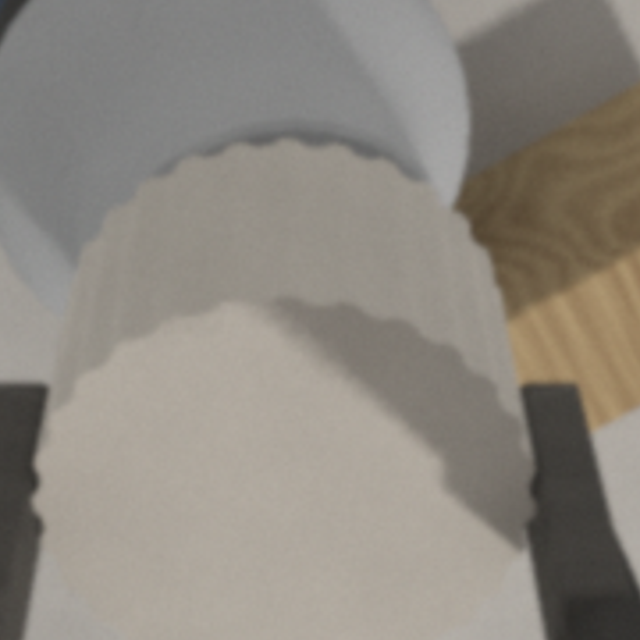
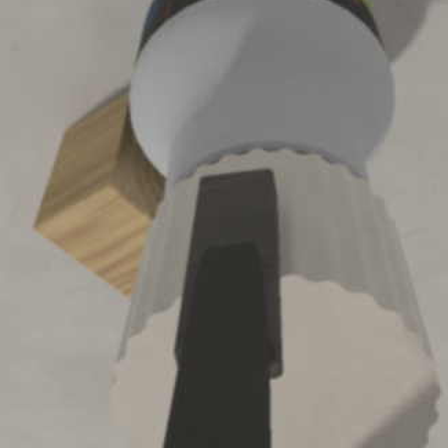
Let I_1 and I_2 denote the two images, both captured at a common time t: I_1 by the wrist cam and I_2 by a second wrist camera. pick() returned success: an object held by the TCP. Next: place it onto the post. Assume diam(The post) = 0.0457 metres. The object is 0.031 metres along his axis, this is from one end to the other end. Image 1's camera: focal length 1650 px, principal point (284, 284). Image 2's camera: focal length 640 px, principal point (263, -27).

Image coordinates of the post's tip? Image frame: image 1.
(279, 290)
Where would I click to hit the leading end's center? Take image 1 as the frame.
(284, 332)
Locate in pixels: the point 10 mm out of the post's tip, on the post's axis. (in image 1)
(296, 336)
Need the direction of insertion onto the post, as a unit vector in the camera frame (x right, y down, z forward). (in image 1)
[-0.20, -0.53, 0.83]
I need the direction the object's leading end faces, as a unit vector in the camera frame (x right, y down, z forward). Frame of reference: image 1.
[0.00, -0.55, 0.84]
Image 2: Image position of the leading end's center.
(272, 258)
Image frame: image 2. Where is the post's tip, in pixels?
(268, 222)
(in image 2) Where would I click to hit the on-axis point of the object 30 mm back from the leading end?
(275, 400)
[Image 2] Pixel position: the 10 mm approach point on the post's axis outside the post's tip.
(271, 264)
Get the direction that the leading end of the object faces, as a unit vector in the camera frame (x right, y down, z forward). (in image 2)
[0.00, -0.32, 0.95]
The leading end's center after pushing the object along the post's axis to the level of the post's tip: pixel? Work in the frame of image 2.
(270, 218)
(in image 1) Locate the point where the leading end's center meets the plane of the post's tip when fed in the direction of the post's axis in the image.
(268, 288)
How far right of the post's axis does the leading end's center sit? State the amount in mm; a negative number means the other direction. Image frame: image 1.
-1.2
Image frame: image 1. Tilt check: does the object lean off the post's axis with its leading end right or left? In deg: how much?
Right, 11°
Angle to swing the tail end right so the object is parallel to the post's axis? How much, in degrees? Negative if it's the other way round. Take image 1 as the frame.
11
